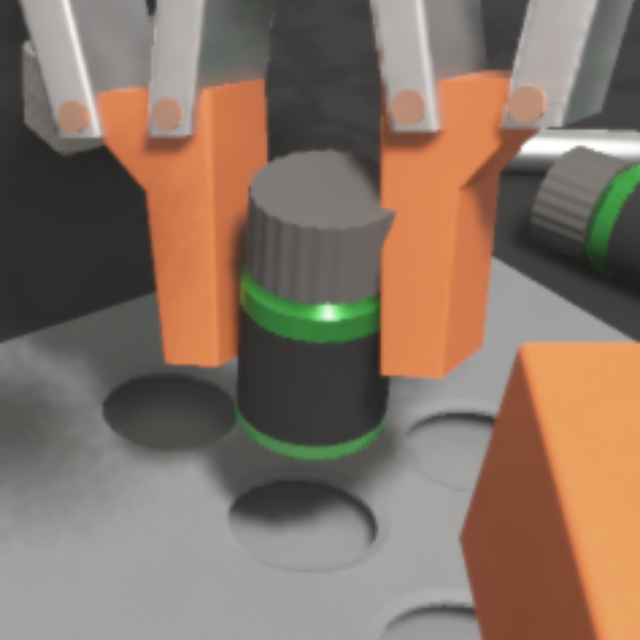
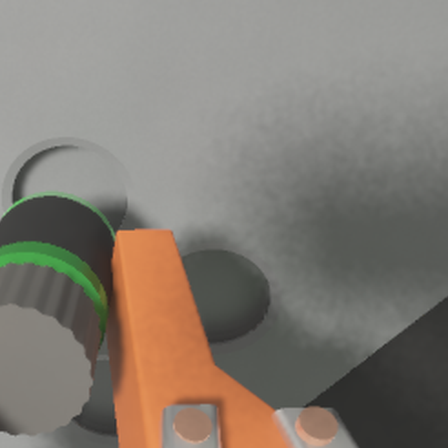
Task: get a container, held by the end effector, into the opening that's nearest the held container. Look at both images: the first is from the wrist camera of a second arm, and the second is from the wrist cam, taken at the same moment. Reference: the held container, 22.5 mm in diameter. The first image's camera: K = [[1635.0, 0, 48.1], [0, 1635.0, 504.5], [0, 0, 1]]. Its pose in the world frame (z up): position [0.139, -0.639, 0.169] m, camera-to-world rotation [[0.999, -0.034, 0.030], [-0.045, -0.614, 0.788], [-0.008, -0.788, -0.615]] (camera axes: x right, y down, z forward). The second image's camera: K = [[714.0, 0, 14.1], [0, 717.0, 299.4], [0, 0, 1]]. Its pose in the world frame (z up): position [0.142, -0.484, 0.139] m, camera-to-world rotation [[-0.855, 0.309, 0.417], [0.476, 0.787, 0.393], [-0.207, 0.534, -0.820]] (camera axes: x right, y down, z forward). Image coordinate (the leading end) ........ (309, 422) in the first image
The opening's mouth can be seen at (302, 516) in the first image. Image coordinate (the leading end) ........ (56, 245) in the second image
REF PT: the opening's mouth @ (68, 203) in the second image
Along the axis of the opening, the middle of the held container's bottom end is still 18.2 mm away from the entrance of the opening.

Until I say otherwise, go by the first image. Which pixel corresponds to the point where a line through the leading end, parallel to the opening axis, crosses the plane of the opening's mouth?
(299, 515)

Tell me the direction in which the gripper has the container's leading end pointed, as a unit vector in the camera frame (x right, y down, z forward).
[0.05, 0.76, 0.65]

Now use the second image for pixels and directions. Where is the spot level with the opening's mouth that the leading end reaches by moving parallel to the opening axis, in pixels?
(70, 203)

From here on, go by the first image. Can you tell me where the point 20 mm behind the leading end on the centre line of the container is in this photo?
(317, 313)

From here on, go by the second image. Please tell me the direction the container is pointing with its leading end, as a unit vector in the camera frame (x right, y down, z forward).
[0.19, -0.48, 0.85]

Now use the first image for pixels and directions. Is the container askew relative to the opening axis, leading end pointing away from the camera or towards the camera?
Away

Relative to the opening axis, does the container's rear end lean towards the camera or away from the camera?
Towards

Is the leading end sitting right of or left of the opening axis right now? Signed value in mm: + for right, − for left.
-1

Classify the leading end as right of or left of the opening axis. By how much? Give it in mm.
1 mm left

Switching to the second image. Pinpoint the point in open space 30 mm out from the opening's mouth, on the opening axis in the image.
(42, 278)

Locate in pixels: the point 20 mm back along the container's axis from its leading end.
(38, 299)

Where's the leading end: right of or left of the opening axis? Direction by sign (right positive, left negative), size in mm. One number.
1
